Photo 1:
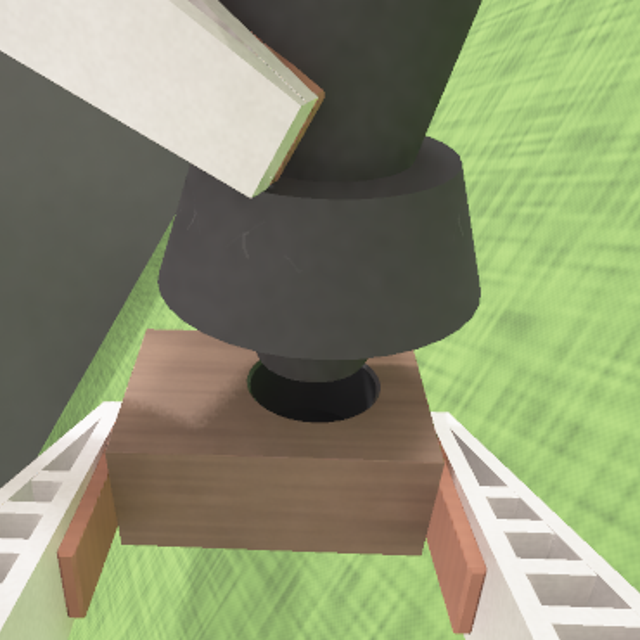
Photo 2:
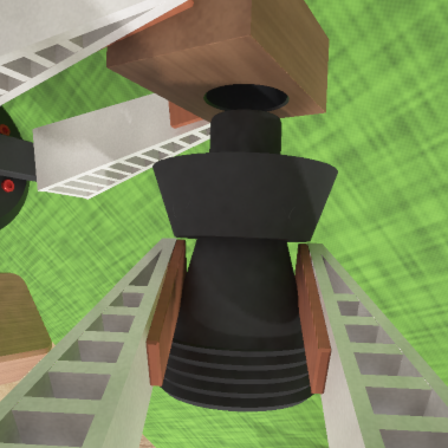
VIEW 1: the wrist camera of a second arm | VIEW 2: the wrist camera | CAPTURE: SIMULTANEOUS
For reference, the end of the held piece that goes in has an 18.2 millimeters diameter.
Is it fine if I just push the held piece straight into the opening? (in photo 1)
Yes. It's lined up and straight, so guide it straight in.
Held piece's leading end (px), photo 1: (311, 351)
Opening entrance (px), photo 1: (313, 381)
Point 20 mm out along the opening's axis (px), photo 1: (322, 267)
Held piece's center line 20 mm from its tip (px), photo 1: (320, 229)
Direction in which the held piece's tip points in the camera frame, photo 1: [-0.01, 0.78, 0.63]
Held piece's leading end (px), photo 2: (246, 120)
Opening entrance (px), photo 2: (246, 99)
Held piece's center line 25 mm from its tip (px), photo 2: (242, 218)
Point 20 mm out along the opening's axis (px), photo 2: (243, 178)
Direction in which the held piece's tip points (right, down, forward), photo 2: [0.04, -1.00, -0.03]
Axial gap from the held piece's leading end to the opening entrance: 5.4 mm
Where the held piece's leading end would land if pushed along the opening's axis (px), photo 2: (247, 98)
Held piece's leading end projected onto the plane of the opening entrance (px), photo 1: (309, 379)
